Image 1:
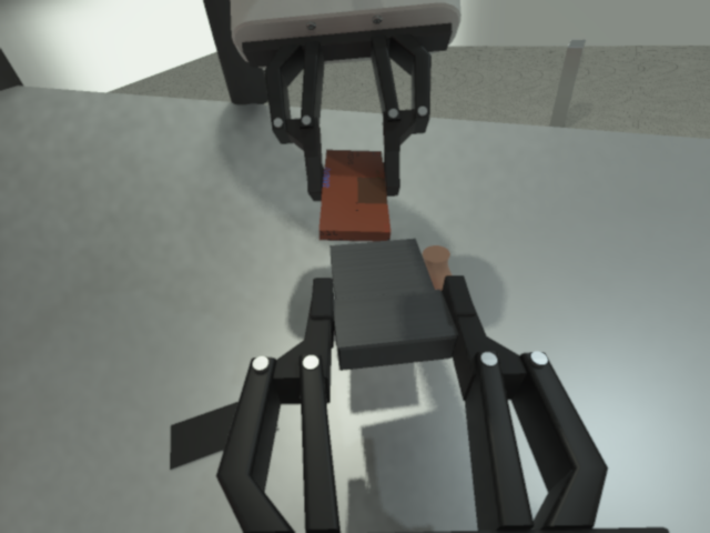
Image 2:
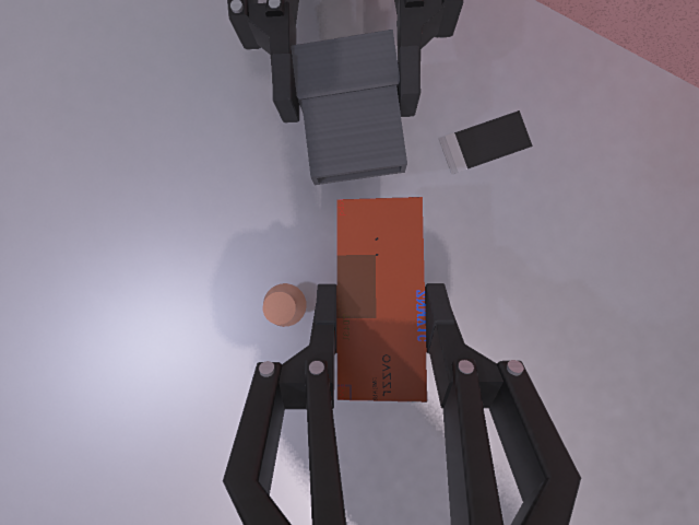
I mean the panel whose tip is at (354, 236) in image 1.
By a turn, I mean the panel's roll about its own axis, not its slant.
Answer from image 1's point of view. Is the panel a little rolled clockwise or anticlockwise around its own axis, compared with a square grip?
clockwise
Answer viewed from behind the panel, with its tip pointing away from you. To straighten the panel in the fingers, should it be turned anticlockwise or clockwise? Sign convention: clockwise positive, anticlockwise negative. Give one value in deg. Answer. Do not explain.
+6
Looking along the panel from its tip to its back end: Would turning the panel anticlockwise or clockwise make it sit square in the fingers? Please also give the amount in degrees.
anticlockwise, 6 degrees
